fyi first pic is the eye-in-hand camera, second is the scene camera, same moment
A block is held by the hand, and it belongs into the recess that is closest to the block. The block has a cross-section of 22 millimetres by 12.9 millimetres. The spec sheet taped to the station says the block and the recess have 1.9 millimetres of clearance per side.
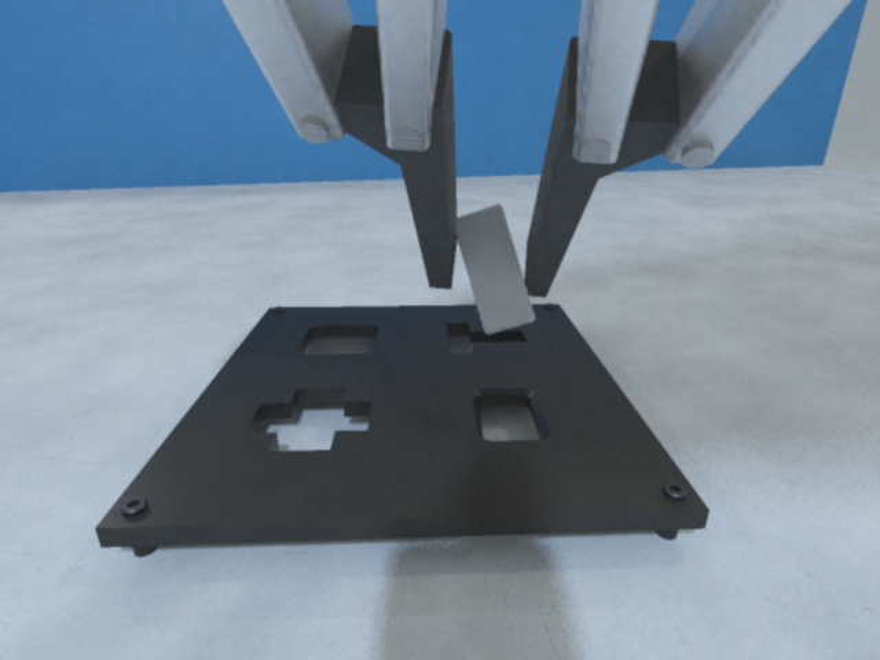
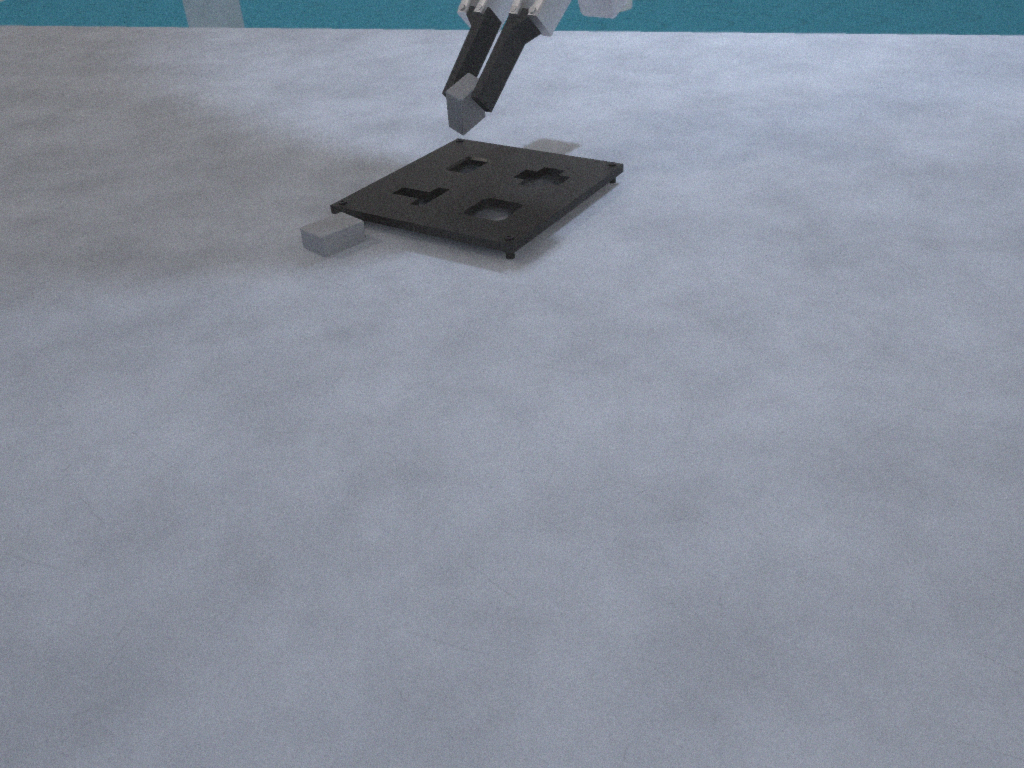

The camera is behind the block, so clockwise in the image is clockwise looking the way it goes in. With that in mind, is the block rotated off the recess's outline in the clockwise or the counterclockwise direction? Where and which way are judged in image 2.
It's rotated off in the clockwise direction.
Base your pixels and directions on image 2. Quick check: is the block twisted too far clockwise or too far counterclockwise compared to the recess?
clockwise
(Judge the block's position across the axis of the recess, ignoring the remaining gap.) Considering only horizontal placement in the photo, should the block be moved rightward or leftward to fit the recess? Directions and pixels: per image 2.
It should be moved leftward.
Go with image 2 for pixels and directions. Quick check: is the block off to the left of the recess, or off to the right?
It's off to the right.
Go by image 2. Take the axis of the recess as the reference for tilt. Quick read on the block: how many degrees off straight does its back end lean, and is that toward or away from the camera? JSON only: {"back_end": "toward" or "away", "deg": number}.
{"back_end": "toward", "deg": 27}
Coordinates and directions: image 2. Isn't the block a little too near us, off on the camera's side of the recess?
No
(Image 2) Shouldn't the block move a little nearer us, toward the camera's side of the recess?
Yes
